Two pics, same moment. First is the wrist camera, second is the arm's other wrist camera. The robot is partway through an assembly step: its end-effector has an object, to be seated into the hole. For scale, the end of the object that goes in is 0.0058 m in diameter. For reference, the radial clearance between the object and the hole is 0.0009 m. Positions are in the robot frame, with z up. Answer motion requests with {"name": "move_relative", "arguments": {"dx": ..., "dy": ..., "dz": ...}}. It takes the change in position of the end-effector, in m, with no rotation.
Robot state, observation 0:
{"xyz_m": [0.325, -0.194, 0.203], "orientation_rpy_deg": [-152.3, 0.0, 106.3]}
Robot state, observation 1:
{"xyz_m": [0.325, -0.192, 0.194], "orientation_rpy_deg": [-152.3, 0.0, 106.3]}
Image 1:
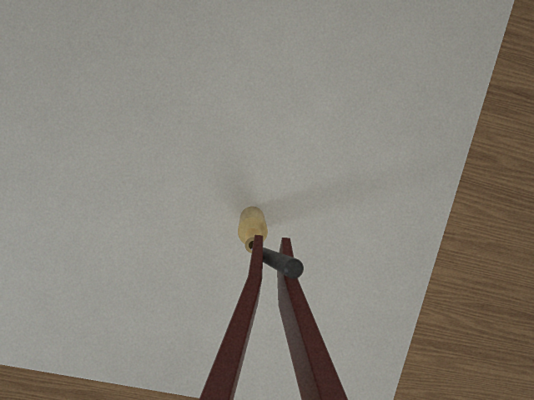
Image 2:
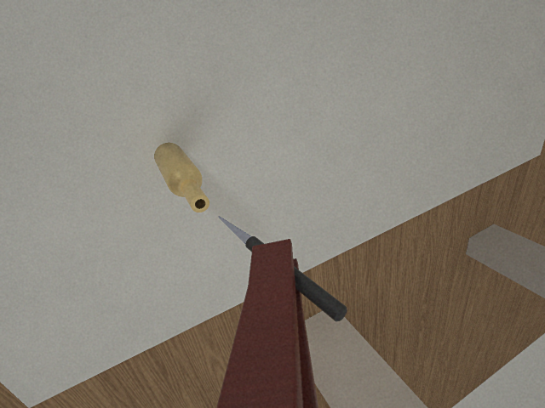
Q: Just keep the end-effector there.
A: {"name": "move_relative", "arguments": {"dx": 0.000, "dy": 0.000, "dz": 0.000}}

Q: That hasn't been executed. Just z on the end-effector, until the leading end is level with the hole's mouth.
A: {"name": "move_relative", "arguments": {"dx": 0.000, "dy": 0.000, "dz": -0.029}}

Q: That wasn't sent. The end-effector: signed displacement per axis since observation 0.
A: [0.000, 0.002, -0.009]
